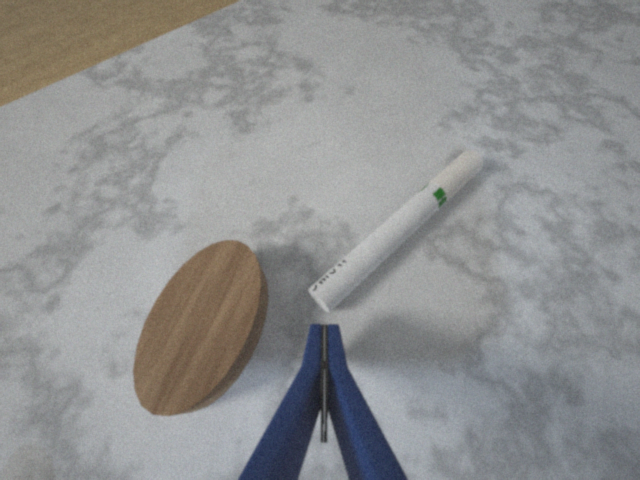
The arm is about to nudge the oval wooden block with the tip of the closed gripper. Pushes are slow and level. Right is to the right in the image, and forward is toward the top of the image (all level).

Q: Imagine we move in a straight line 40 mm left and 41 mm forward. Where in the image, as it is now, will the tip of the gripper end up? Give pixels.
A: [248, 261]

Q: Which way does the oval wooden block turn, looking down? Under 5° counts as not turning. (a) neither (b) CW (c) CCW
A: c

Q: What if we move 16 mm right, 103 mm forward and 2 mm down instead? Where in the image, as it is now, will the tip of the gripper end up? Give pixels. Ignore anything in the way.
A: [347, 174]

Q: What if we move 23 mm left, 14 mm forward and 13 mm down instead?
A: [279, 320]
